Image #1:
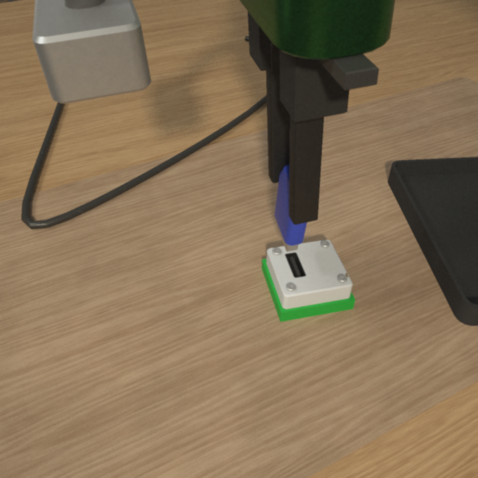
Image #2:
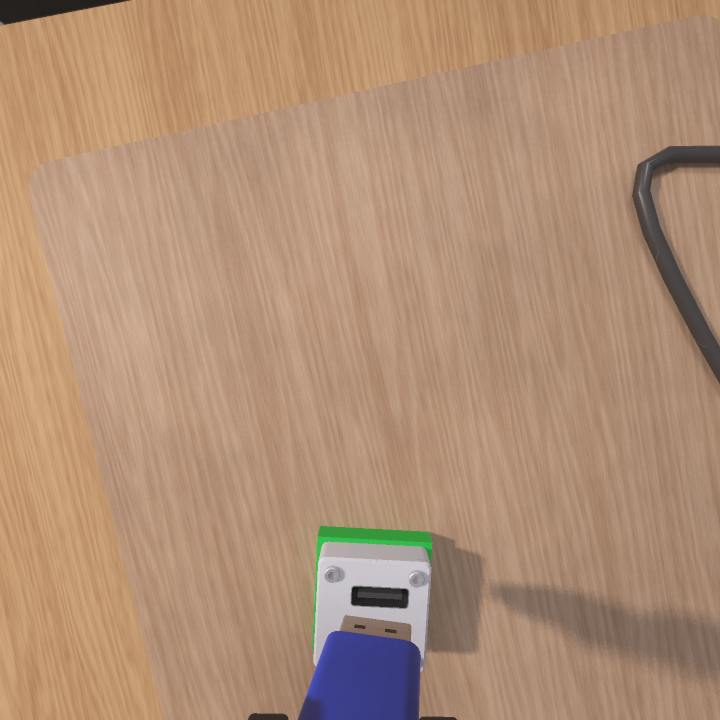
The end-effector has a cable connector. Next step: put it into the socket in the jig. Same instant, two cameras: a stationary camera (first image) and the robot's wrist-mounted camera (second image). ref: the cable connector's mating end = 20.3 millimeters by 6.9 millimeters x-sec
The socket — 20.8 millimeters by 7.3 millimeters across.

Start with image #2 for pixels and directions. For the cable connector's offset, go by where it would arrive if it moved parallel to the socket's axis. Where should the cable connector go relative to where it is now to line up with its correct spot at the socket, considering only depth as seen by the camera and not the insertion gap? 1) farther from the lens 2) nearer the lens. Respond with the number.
1

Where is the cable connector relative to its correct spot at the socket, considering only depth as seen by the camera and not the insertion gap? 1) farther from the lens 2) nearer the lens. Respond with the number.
2

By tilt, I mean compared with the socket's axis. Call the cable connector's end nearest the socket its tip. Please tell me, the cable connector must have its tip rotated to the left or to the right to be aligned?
To the left.

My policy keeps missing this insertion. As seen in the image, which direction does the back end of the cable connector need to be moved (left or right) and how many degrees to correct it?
Right, 9 degrees

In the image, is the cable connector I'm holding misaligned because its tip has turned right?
Yes

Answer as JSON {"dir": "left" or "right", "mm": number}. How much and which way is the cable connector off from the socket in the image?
{"dir": "left", "mm": 1}

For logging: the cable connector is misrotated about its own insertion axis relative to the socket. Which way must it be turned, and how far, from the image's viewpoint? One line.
clockwise 2 degrees

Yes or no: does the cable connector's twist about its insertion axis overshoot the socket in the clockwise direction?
No
